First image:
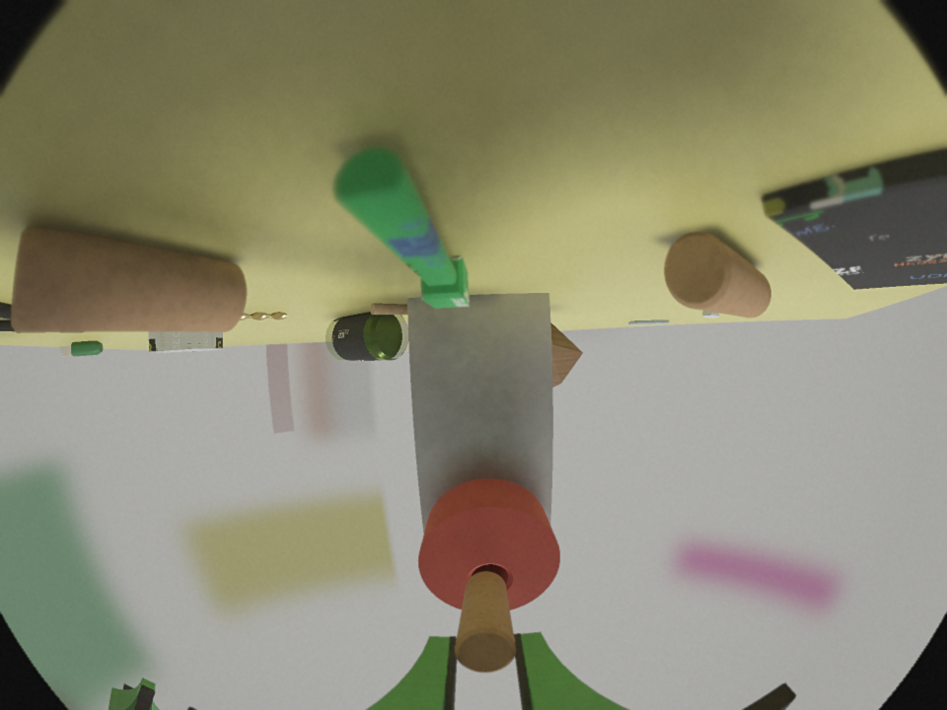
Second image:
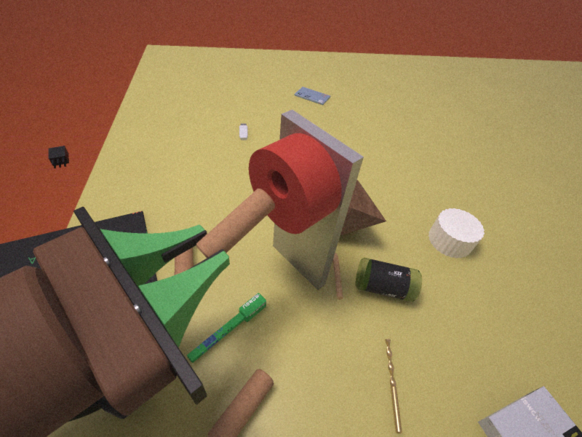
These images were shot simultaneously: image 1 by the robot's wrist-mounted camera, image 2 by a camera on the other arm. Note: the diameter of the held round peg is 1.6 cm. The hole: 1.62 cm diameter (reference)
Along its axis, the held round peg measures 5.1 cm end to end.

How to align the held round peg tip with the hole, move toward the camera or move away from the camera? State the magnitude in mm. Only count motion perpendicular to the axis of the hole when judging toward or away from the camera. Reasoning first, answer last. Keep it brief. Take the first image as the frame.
The first image: tip at (485, 588), hole at (489, 580)
The second image: tip at (267, 197), hole at (277, 184)
Let g be the gap along the axis, d the offset away from the first image's camera, and s the offset to the right in the first image
s ≈ -1.8 mm
In the first image it looks 3.2 mm out along the axis: 0.65 g + 0.76 d + 0.01 s = 3.2
In the second image it looks 9.4 mm out along the axis: 0.86 g - 0.39 d + 0.32 s = 9.4
Solving: g = 9.7 mm, d = -4.1 mm
=> 4.1 mm away
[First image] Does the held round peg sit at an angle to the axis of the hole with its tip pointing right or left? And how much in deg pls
1° right
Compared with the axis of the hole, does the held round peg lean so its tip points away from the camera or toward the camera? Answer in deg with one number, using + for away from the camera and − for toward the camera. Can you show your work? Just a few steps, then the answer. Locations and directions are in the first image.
If it were straight, the held round peg would be seen about 42° from end-on
It's seen about 22° from end-on
Its tail end leans 42 - 22 = 20° toward the camera, so its tip points away from the camera
=> +20
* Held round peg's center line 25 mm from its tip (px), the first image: (485, 614)
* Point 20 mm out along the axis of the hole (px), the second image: (252, 198)
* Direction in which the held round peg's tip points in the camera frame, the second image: [0.71, -0.67, 0.21]
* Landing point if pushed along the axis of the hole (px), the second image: (279, 190)
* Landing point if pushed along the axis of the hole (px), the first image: (485, 574)
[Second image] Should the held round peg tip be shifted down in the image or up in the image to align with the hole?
Up
